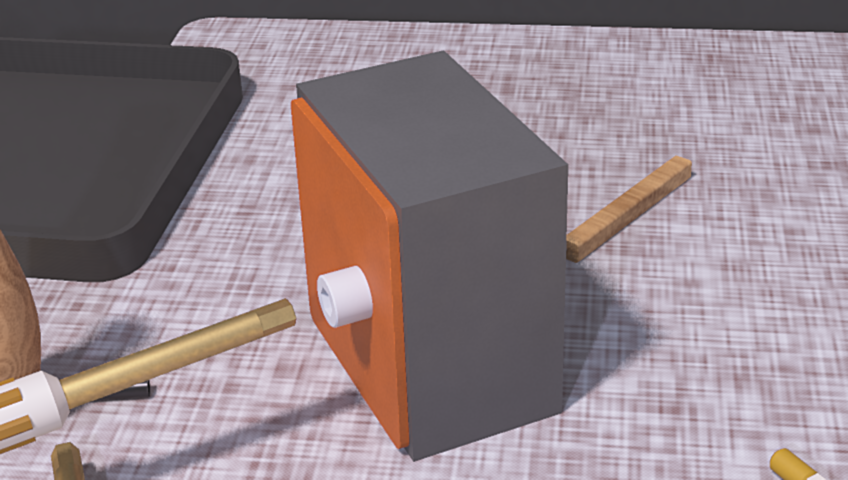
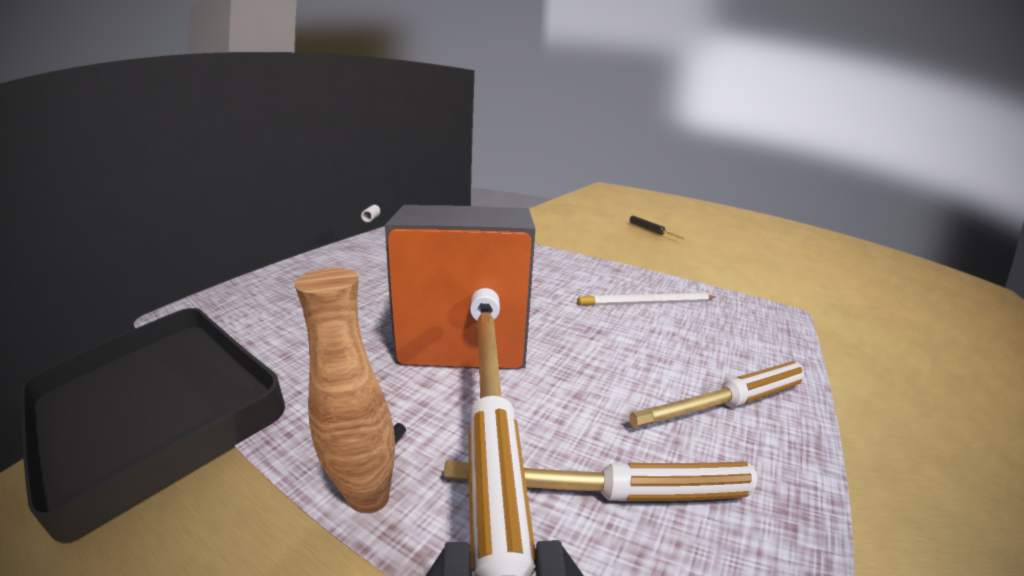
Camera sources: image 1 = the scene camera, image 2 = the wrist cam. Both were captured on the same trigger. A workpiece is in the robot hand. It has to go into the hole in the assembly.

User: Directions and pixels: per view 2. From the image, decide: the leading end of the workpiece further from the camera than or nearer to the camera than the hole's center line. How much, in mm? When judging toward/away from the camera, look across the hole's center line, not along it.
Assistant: Nearer, 0.6 mm
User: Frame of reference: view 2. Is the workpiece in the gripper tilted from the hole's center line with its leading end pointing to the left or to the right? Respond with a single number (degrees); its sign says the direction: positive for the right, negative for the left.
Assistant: -3
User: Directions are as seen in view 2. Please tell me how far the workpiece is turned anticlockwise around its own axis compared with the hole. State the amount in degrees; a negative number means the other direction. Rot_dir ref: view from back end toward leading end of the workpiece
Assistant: 3
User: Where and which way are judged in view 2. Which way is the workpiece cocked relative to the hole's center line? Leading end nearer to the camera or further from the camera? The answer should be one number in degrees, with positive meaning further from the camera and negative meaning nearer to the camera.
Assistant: -3
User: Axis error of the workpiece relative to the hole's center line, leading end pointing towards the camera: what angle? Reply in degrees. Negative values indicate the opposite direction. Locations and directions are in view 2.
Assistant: 3
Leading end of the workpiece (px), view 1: (291, 311)
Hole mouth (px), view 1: (326, 301)
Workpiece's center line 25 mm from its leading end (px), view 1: (204, 343)
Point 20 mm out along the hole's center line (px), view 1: (256, 321)
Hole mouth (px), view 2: (484, 310)
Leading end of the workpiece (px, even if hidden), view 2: (485, 318)
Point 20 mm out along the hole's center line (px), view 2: (483, 329)
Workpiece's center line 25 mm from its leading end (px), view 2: (487, 347)
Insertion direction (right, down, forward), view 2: [-0.02, -0.41, 0.91]
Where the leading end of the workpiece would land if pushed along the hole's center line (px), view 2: (485, 309)
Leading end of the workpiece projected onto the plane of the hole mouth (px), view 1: (327, 301)
